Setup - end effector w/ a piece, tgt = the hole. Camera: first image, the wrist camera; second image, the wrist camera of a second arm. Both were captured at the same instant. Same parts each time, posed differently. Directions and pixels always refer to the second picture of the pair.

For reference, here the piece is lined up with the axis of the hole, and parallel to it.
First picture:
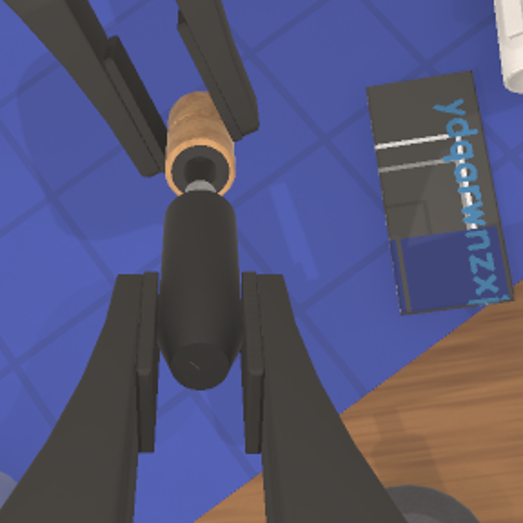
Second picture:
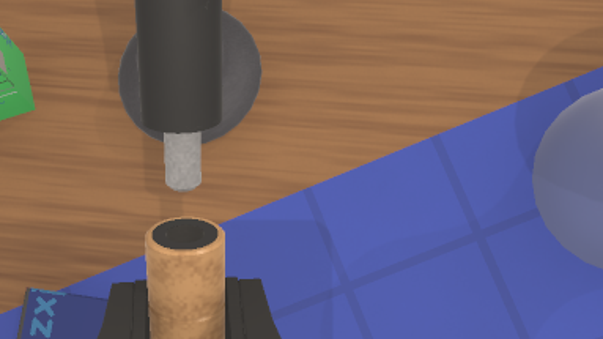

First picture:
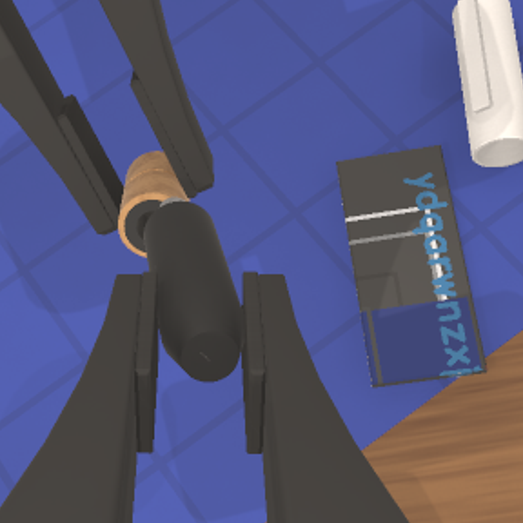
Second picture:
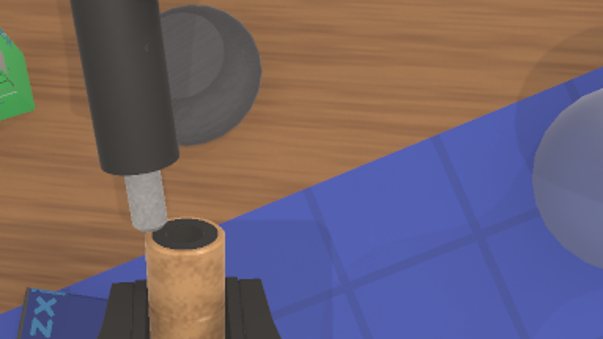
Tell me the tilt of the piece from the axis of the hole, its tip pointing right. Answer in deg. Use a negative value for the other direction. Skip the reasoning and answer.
6
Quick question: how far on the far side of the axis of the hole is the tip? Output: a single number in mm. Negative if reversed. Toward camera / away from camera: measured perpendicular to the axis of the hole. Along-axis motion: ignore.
-2
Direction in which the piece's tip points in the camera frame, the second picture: [0.14, 0.86, 0.49]
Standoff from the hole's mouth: 3 mm

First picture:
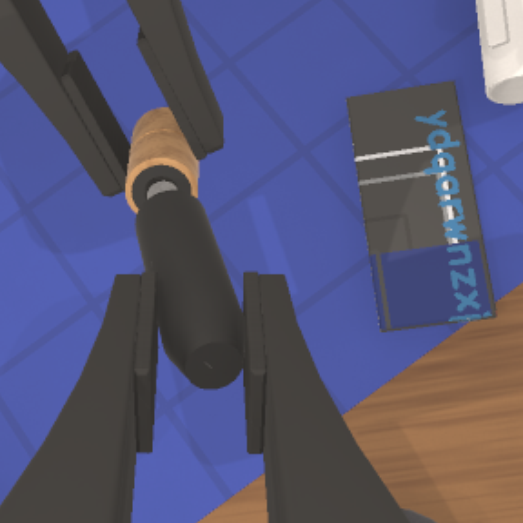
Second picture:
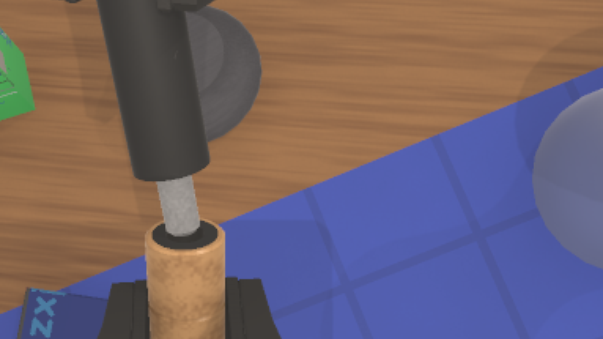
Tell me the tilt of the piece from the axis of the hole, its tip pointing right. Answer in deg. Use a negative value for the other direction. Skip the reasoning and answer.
8
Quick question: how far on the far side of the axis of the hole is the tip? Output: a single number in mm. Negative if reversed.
0
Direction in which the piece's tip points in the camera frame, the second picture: [0.18, 0.87, 0.47]
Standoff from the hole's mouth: 0 mm

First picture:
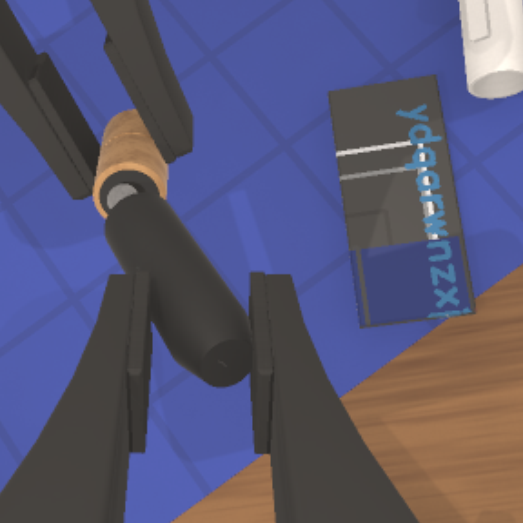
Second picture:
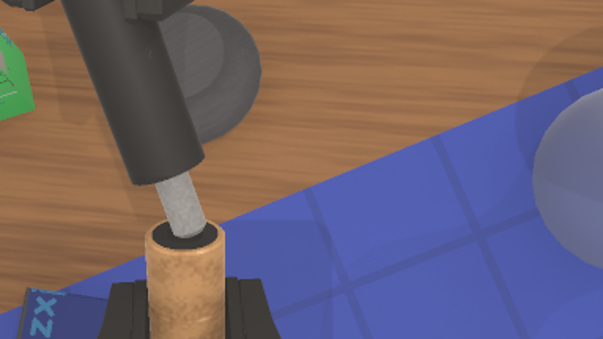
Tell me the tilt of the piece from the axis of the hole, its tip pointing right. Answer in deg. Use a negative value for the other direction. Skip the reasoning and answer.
18
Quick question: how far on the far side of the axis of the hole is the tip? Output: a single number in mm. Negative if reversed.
-1
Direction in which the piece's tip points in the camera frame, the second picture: [0.34, 0.86, 0.39]
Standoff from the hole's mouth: 1 mm
